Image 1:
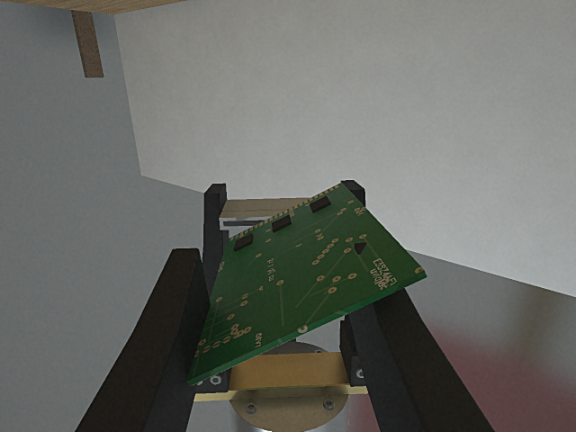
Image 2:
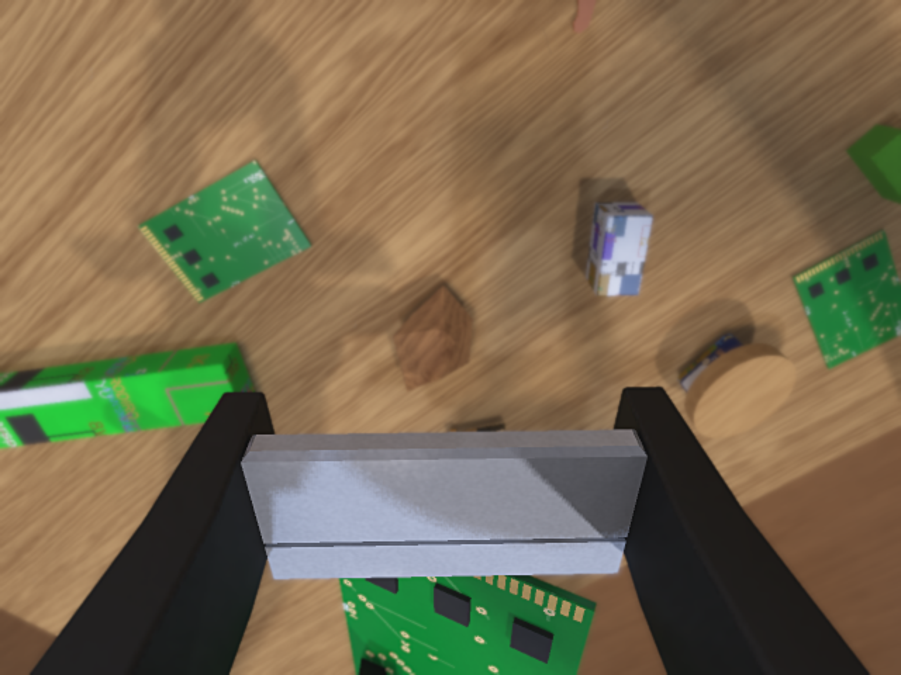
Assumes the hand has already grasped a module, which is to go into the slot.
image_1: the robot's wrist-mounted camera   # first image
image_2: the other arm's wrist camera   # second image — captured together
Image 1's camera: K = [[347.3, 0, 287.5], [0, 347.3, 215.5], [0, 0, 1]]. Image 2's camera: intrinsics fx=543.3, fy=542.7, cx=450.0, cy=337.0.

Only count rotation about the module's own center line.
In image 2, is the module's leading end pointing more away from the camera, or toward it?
toward
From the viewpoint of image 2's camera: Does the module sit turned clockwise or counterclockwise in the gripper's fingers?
clockwise
